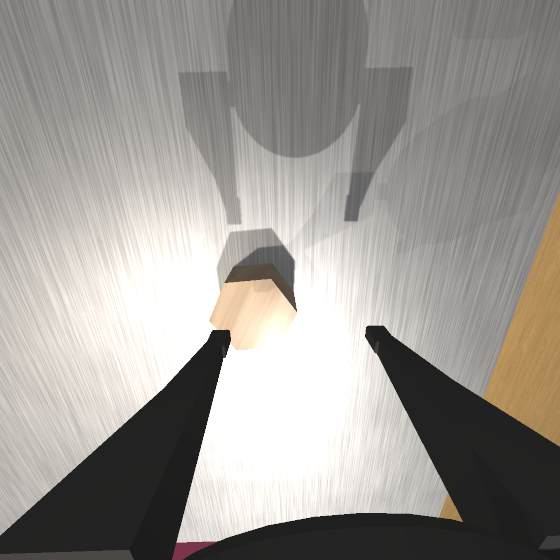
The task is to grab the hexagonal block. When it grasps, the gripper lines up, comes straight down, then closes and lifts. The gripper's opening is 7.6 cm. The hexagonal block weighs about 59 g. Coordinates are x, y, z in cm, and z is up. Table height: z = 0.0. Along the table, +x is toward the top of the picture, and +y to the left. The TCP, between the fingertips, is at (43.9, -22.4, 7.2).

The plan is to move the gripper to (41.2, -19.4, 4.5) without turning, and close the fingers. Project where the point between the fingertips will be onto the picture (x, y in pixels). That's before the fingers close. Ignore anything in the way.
(251, 343)

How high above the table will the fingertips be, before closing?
4.5 cm

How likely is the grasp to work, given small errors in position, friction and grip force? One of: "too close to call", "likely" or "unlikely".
unlikely
